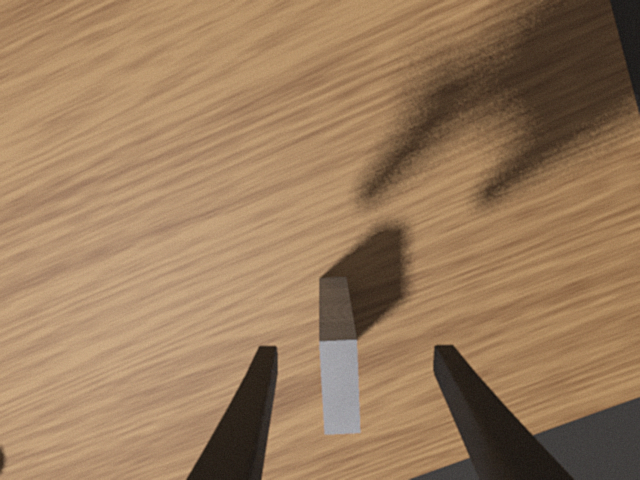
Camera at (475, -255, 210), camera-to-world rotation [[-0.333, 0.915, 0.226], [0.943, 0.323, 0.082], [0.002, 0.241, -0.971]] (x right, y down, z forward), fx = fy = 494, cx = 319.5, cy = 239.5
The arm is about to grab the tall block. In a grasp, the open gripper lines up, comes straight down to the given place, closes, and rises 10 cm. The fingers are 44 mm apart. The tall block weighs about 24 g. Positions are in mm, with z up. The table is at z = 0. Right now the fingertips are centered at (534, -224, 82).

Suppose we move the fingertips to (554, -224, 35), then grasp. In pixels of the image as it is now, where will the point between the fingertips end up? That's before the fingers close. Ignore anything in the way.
(326, 345)

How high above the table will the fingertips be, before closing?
35 mm

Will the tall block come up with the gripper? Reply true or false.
true

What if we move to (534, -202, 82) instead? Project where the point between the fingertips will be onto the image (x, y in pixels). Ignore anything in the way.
(426, 381)

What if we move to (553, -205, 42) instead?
(377, 367)

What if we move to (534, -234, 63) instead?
(321, 319)
